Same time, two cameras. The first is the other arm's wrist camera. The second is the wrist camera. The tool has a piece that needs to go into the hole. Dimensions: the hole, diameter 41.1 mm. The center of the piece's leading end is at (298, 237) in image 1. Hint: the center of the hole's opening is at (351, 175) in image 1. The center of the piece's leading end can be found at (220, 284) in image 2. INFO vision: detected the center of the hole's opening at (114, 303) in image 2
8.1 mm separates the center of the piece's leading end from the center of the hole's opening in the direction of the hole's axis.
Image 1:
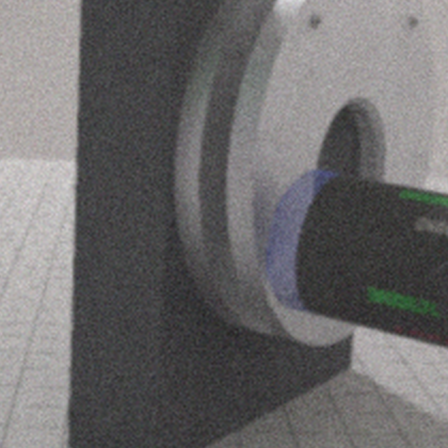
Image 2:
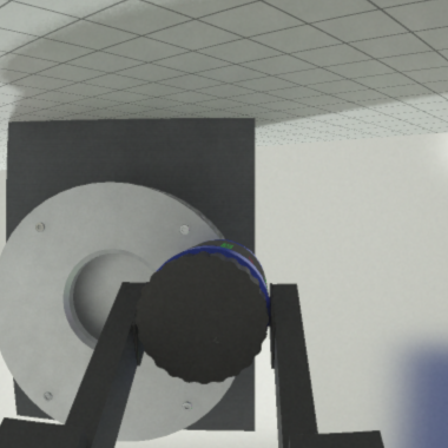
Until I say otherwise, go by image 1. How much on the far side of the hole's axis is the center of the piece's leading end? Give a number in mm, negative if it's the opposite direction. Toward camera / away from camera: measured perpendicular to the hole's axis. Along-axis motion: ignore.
-40.7

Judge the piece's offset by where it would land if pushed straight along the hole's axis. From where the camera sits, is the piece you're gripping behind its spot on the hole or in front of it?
In front

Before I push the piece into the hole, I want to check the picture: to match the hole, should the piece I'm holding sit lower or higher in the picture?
higher

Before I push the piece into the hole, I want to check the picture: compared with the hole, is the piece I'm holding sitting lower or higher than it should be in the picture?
lower
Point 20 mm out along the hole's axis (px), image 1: (416, 185)
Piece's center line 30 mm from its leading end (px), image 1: (408, 261)
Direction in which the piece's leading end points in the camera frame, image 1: [-0.84, -0.19, 0.51]
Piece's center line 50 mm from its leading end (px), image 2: (208, 306)
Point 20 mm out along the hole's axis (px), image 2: (101, 313)
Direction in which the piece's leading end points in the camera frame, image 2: [0.01, 0.08, 1.00]
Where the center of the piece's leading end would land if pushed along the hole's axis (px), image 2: (221, 281)
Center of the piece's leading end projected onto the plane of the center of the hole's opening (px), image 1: (270, 232)
